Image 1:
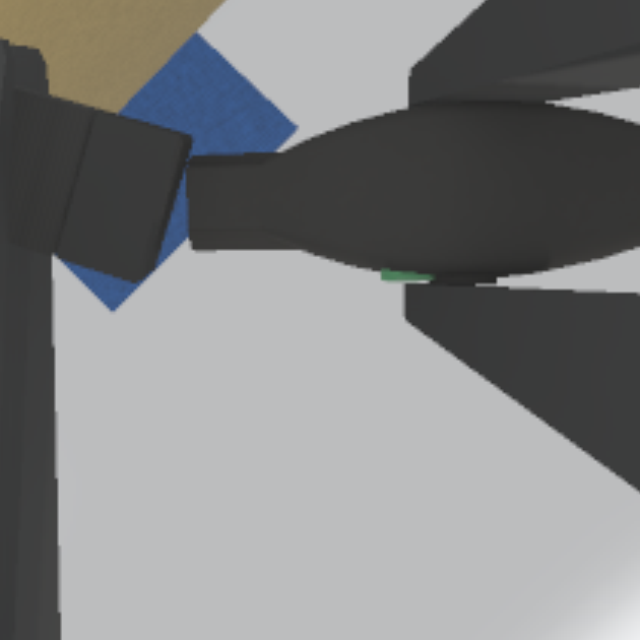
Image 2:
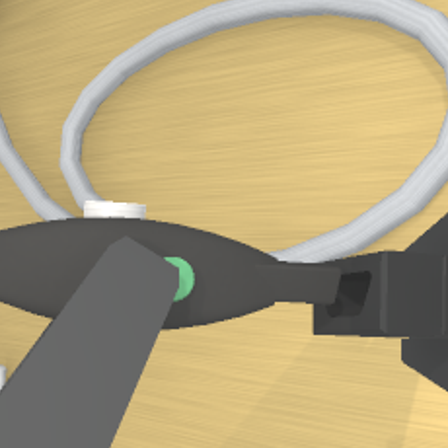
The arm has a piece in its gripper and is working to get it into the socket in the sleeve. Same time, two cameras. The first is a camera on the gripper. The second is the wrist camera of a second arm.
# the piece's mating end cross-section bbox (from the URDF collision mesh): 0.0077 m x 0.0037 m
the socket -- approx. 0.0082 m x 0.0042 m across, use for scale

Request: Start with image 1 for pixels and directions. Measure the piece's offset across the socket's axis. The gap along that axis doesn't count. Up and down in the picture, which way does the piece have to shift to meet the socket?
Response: Down

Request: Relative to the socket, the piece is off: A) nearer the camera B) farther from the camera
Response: B

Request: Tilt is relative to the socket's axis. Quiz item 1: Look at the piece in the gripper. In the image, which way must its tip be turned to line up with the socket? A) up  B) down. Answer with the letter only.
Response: A

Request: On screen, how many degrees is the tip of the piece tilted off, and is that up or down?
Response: 18.5°, down
